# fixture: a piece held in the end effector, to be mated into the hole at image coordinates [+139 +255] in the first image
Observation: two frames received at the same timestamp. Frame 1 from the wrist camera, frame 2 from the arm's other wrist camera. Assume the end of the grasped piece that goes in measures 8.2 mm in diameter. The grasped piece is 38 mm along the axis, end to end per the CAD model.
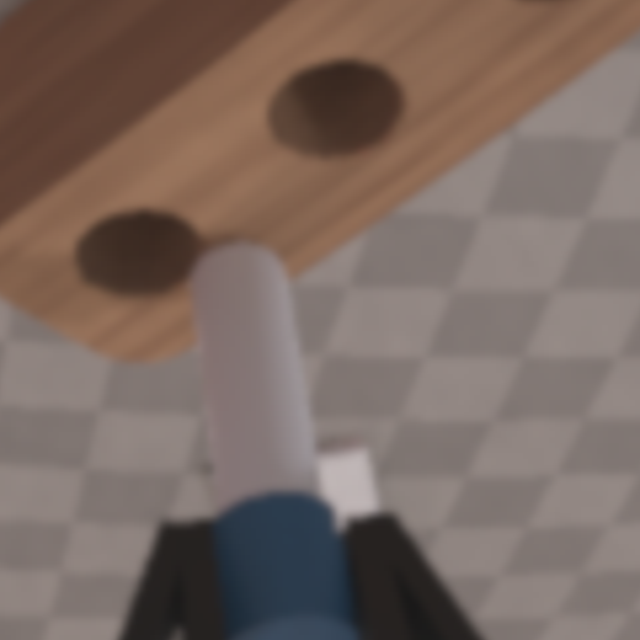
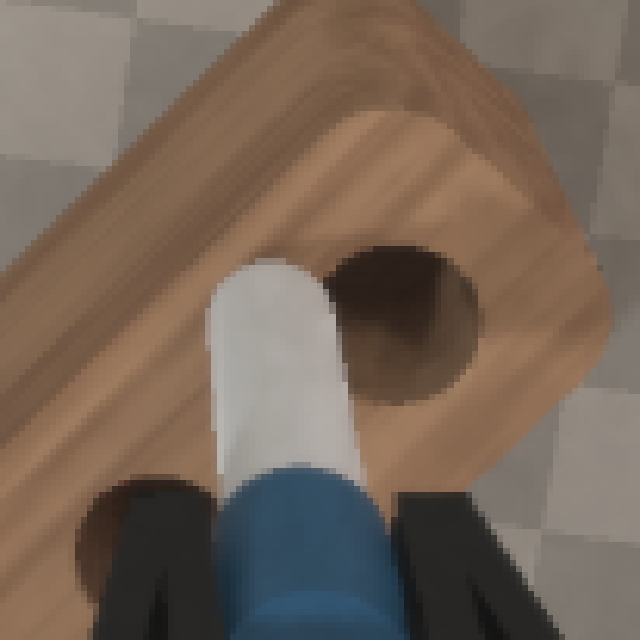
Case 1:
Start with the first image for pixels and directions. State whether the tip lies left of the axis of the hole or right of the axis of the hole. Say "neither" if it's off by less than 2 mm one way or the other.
Right

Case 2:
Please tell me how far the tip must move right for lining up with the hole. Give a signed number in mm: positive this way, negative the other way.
-8

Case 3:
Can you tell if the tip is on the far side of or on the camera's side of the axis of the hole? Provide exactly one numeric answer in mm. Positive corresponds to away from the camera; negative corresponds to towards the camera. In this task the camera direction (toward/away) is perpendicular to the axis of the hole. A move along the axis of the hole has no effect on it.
2

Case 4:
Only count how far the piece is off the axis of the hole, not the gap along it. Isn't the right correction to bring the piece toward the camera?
Yes
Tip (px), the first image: [236, 271]
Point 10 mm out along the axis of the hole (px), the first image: [146, 344]
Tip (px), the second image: [270, 314]
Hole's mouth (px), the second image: [396, 327]
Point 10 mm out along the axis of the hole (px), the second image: [417, 407]
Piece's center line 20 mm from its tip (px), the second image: [292, 485]
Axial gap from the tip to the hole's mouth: 1 mm
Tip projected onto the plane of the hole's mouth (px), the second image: [269, 305]
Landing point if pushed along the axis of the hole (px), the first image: [235, 262]

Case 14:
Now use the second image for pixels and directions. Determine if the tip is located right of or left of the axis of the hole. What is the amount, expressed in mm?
8 mm left

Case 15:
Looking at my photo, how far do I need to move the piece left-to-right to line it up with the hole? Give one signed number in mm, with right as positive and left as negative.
+8 mm
